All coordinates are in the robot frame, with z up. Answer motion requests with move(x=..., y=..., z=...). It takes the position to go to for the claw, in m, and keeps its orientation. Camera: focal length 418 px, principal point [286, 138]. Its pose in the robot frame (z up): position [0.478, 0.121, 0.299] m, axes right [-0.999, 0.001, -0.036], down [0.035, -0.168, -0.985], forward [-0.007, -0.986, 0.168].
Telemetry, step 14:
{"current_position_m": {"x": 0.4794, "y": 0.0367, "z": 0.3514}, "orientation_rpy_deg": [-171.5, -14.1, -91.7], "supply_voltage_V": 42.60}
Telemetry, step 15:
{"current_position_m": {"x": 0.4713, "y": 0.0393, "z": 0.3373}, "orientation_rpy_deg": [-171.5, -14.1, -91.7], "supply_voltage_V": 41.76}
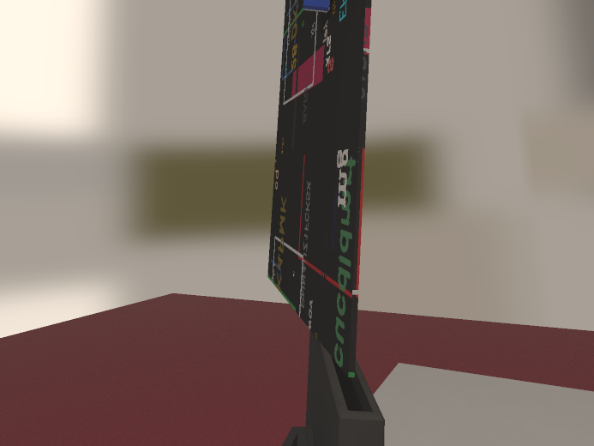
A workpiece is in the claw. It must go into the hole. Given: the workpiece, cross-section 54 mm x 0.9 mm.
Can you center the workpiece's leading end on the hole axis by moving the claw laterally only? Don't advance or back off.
move(x=0.4638, y=0.0392, z=0.3366)
